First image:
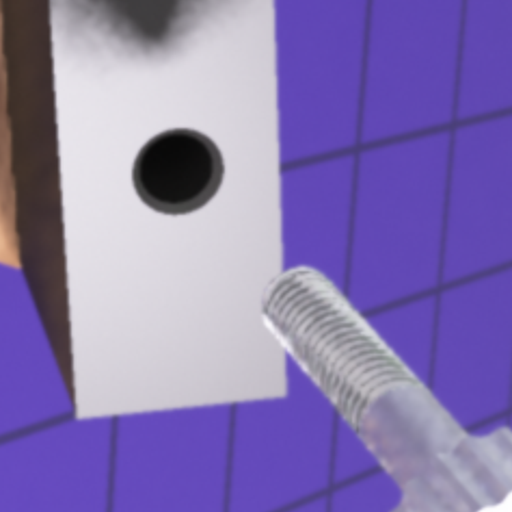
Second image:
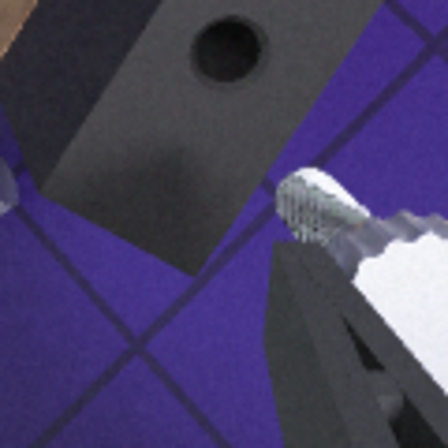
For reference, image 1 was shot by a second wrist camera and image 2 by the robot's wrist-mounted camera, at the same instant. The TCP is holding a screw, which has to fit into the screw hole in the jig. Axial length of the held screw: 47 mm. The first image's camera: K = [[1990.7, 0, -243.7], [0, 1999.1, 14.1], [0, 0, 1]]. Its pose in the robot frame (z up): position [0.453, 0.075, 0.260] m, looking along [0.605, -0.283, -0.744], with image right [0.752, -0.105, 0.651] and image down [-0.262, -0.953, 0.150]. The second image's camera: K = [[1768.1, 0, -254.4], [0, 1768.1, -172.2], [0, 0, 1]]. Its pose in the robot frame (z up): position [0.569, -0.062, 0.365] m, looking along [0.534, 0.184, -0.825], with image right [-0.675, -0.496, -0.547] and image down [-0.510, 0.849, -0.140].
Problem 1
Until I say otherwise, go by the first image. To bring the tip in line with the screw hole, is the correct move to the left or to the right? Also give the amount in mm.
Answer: 1.5 mm left
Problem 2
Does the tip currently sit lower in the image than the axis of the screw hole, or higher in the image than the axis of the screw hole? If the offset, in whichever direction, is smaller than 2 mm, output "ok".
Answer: Higher
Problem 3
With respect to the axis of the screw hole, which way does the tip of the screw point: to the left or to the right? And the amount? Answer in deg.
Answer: 9 degrees left
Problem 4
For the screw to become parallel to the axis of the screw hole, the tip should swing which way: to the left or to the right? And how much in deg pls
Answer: 9 degrees right
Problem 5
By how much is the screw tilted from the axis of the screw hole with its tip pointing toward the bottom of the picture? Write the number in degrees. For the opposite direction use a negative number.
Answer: -5
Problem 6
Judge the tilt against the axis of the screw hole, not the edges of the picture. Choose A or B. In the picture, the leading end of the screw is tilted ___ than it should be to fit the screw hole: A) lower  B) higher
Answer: B
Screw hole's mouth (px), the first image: (178, 171)
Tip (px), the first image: (294, 298)
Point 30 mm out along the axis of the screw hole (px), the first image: (238, 267)
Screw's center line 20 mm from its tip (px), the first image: (382, 401)
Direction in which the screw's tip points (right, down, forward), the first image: [-0.18, -0.36, 0.92]
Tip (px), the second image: (306, 199)
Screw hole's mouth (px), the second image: (230, 54)
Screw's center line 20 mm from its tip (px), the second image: (352, 248)
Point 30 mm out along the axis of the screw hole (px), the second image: (293, 133)
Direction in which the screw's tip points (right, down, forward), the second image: [0.07, -0.06, 1.00]
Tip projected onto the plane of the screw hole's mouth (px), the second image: (207, 66)
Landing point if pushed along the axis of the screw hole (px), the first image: (191, 146)
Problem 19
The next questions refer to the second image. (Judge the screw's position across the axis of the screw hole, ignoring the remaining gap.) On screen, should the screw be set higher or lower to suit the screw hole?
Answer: higher
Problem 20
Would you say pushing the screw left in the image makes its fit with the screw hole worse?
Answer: Yes
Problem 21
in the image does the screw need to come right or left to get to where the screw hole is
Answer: right
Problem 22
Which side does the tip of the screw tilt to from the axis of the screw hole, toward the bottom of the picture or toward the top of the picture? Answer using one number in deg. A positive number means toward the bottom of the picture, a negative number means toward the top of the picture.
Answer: +9
